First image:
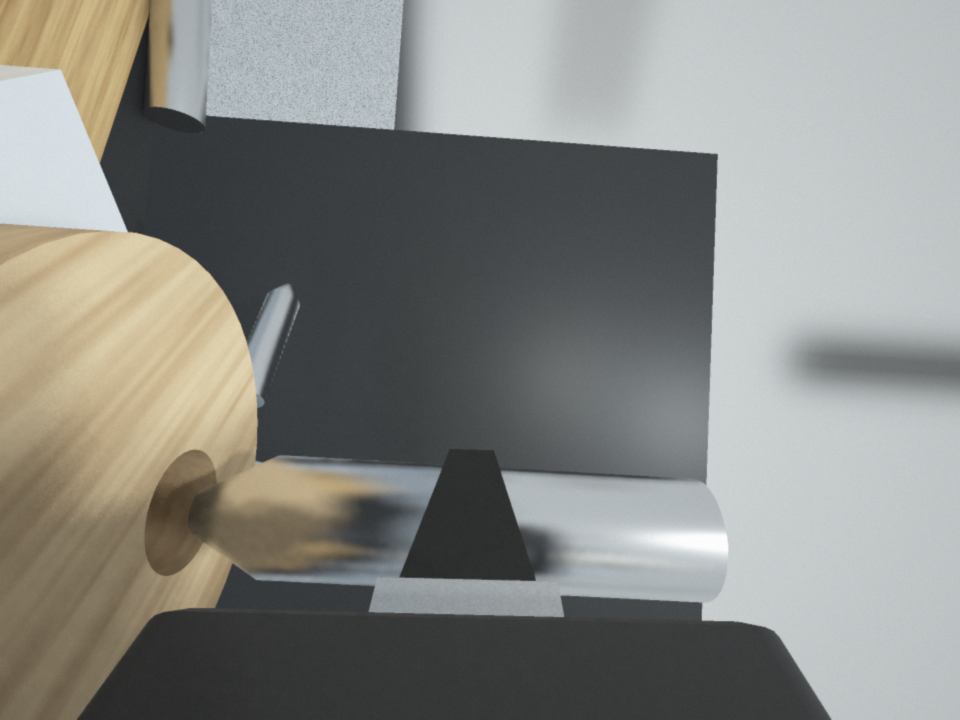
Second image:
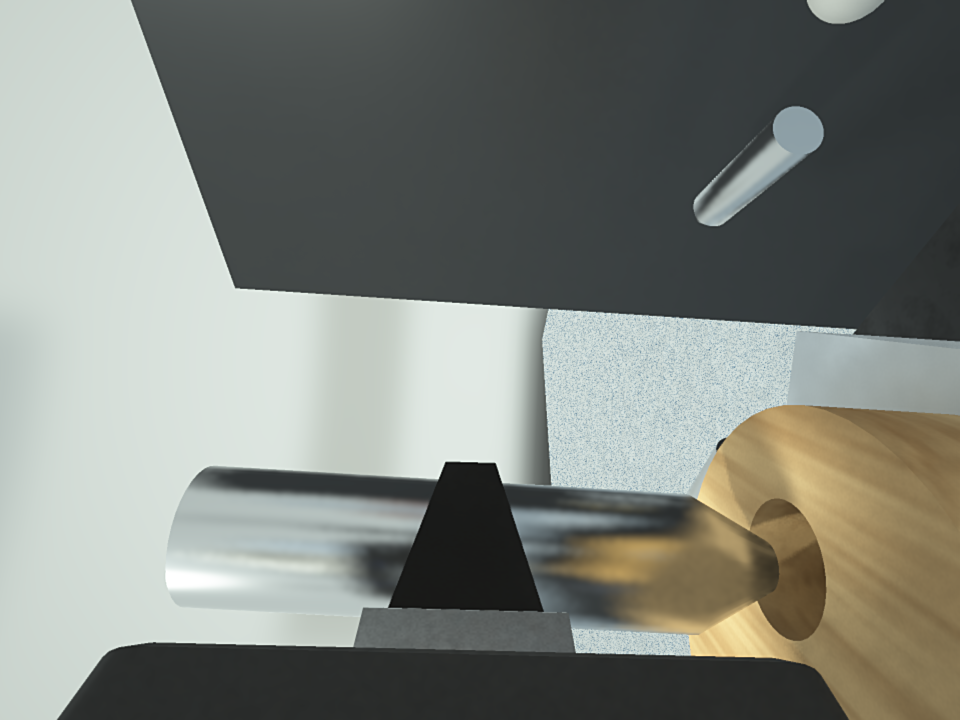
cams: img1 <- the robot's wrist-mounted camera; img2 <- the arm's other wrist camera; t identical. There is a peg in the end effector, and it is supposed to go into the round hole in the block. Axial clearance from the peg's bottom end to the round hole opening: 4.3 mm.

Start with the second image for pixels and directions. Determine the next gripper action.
It's lined up and straight, so guide it straight in.
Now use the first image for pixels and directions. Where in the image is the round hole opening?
(185, 510)
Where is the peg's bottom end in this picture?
(201, 511)
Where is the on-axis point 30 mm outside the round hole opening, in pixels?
(298, 516)
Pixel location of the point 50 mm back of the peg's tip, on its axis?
(388, 521)
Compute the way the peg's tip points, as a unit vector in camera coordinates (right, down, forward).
[-1.00, -0.06, -0.03]
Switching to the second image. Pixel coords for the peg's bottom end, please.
(764, 565)
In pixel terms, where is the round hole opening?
(782, 566)
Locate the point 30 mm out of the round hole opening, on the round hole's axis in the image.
(659, 559)
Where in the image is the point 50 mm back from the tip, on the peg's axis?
(559, 554)
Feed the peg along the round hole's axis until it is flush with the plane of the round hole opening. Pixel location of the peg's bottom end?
(782, 566)
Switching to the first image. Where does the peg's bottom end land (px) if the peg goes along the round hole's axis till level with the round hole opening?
(185, 510)
